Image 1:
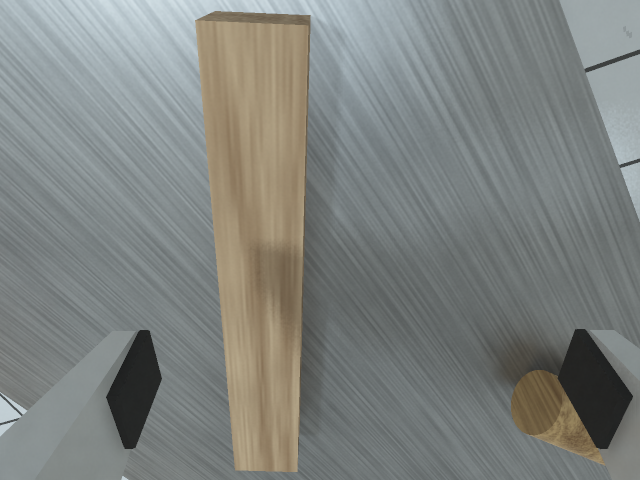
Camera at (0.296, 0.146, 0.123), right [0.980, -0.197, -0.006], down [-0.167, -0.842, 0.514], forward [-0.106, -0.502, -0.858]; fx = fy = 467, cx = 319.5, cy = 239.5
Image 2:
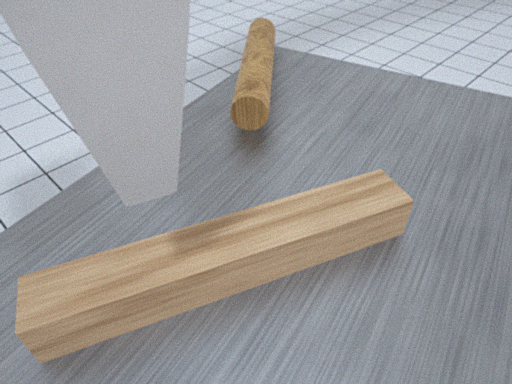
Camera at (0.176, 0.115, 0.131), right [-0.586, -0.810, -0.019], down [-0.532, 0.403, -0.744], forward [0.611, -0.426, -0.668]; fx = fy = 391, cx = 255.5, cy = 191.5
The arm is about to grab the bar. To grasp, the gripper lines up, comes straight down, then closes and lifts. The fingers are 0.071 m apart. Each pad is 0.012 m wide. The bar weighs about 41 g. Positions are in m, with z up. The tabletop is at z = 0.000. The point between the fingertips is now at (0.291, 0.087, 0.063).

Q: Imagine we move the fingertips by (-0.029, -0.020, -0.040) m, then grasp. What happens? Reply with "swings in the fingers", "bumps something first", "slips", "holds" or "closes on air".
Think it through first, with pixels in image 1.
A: Open fingertips: (129, 316) and (386, 315)
Their height above the table: 0.023 m
Way in: clear.
Between the pads: nothing. They close 0.003 m short of it.
Answer: closes on air

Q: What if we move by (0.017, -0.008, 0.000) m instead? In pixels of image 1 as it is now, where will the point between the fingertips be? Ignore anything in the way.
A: (460, 371)

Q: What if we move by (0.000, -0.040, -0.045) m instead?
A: (370, 340)

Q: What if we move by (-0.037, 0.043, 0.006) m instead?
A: (14, 180)

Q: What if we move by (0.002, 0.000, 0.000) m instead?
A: (372, 352)

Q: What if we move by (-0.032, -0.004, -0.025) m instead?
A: (217, 309)

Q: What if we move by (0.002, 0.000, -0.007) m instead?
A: (367, 324)
